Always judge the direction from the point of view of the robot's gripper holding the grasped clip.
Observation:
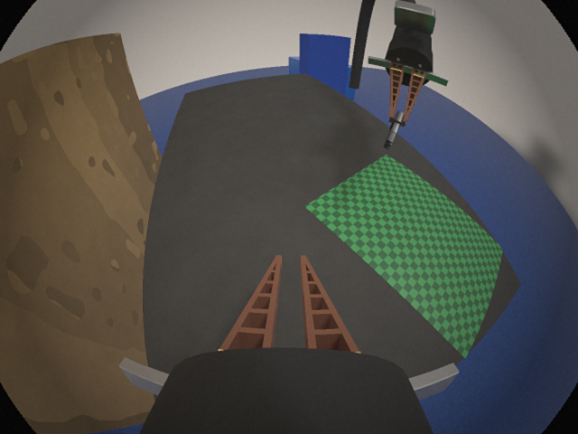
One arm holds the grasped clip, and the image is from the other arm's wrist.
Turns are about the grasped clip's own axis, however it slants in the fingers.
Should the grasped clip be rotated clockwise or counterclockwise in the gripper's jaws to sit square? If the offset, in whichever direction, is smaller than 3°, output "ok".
clockwise
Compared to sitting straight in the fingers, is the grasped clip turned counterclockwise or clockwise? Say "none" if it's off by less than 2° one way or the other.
counterclockwise
